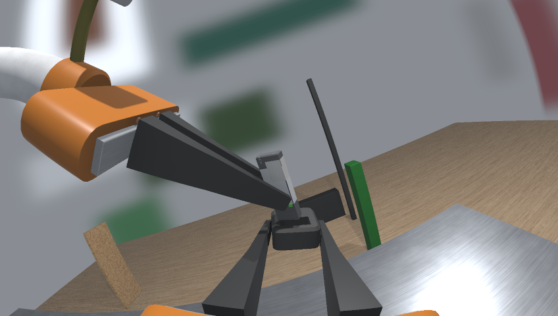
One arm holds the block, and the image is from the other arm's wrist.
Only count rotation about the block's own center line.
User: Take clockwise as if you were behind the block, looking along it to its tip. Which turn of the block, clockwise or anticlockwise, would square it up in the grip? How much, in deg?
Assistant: 27° anticlockwise
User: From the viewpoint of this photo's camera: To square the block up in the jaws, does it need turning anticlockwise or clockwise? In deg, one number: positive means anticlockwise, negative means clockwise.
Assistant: 27
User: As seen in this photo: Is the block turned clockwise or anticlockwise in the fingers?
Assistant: clockwise
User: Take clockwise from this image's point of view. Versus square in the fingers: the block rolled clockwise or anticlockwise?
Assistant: clockwise
